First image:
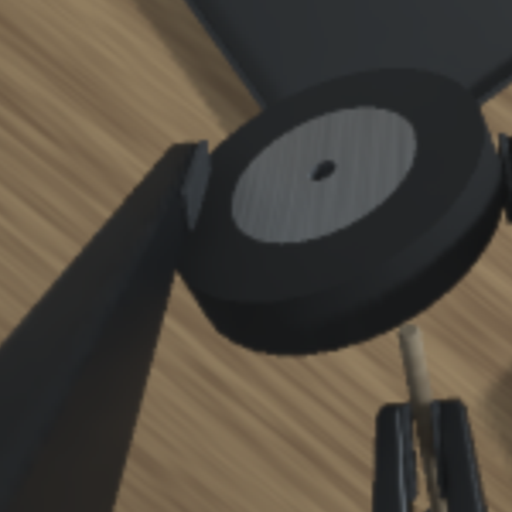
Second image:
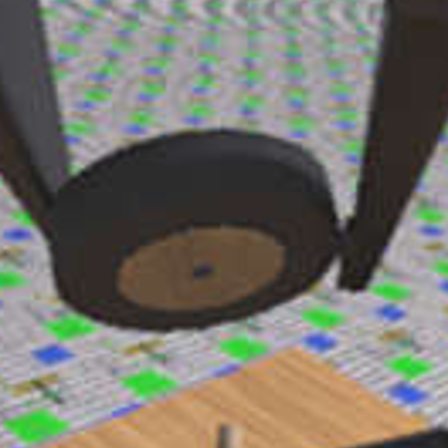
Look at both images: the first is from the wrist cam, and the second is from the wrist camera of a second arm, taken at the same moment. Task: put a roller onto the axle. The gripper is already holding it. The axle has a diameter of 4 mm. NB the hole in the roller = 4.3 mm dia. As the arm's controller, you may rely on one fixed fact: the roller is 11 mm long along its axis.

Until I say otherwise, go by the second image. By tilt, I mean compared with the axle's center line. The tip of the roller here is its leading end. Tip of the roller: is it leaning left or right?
Right.
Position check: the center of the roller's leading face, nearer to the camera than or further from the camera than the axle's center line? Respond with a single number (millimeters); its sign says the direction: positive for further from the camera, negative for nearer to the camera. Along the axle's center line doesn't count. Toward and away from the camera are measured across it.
-4.6
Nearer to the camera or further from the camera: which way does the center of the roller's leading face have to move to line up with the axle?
Further
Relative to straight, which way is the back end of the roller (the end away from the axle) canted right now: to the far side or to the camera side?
Camera side
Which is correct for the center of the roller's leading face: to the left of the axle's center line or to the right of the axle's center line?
Left
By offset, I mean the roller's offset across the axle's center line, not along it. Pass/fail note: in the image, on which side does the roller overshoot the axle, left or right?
Left
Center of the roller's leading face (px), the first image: (350, 225)
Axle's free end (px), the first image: (408, 330)
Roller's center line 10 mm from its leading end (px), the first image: (326, 177)
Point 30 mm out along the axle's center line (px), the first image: (381, 184)
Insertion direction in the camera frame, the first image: [0.14, 0.89, 0.44]
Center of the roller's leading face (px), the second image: (202, 272)
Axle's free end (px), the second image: (228, 426)
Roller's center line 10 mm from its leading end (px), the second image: (192, 222)
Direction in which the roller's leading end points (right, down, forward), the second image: [0.20, 0.93, -0.31]
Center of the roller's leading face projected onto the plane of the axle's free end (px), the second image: (195, 414)
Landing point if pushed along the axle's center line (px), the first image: (377, 354)
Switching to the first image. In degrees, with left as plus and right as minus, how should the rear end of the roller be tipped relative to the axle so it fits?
-12.2°
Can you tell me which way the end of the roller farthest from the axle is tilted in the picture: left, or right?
Left
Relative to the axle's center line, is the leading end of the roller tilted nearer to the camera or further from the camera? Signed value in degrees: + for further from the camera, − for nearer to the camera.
1.9
